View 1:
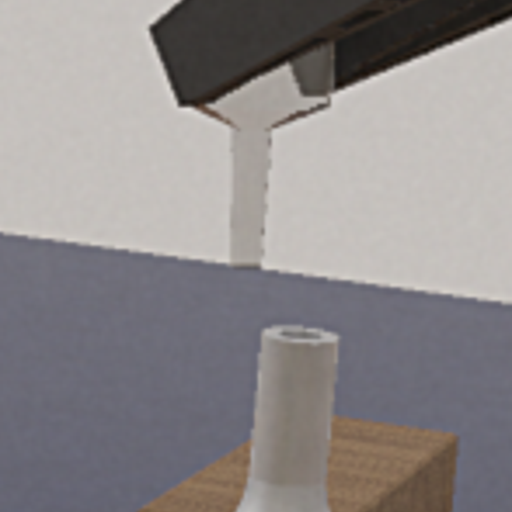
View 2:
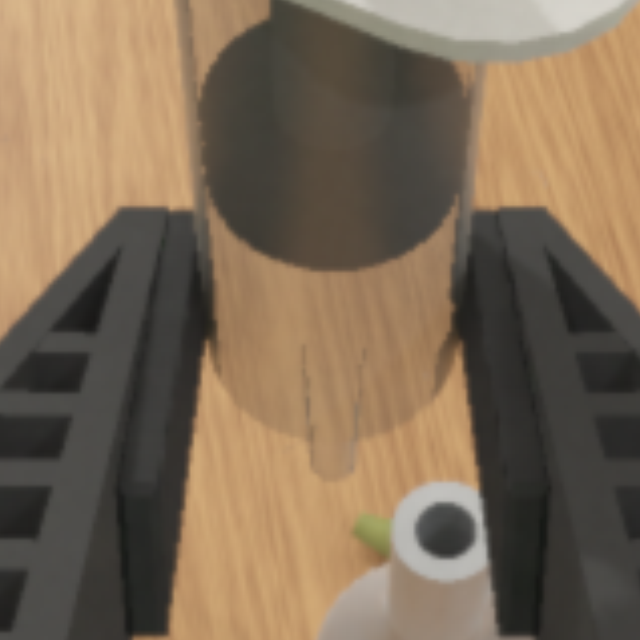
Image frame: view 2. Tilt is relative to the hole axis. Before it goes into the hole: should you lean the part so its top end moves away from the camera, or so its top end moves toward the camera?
toward
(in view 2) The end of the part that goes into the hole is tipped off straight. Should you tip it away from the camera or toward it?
away
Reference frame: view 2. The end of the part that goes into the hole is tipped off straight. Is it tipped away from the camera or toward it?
toward
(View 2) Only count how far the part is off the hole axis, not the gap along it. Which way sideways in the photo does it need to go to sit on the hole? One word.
right
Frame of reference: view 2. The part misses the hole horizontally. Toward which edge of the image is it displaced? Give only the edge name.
left
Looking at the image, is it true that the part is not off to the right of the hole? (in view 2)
Yes
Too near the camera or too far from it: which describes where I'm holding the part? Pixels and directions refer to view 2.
Too far from it.
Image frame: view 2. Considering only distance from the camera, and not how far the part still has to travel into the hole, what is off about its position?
It is too far from the camera
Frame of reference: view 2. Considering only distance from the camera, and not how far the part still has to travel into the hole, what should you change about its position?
Move it closer to the camera
